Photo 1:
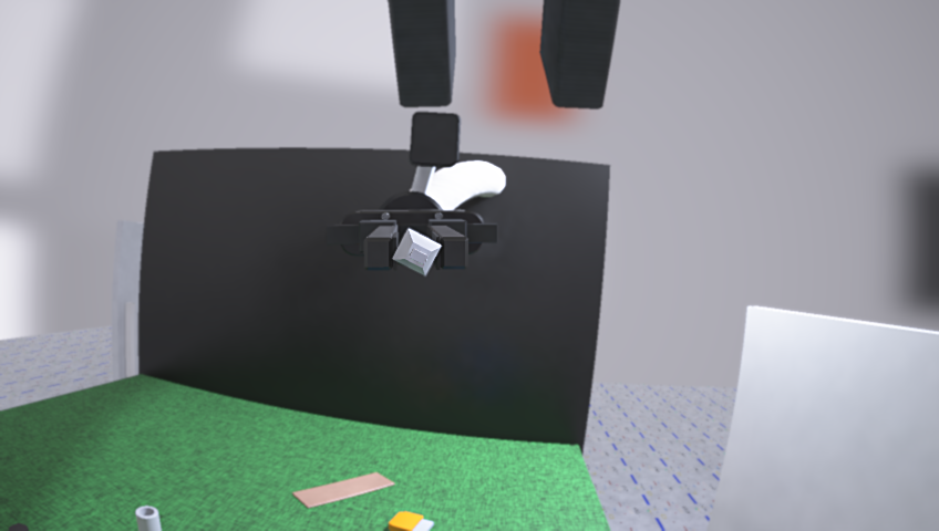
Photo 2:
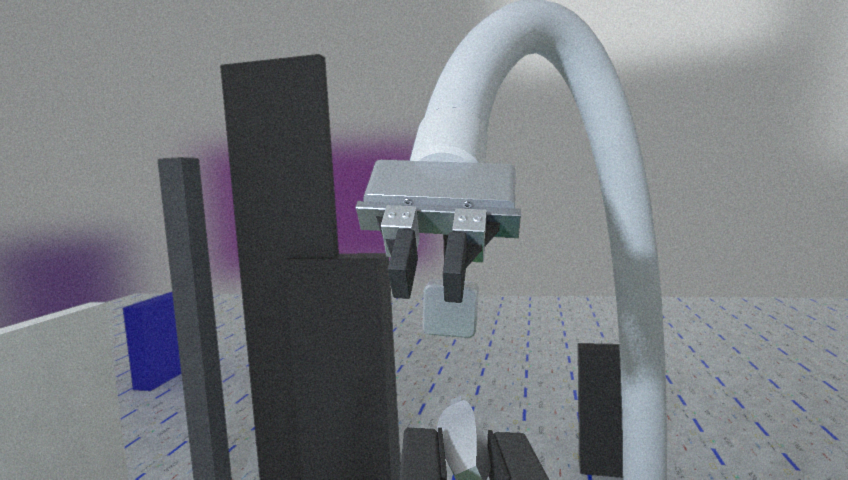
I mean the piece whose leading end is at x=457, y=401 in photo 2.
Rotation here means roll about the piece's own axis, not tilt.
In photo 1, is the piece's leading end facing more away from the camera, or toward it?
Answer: Toward
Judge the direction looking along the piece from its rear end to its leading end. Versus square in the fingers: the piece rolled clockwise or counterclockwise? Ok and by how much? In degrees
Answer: 28° counterclockwise
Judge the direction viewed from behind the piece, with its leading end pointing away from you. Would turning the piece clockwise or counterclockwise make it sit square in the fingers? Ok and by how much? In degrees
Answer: 28° clockwise
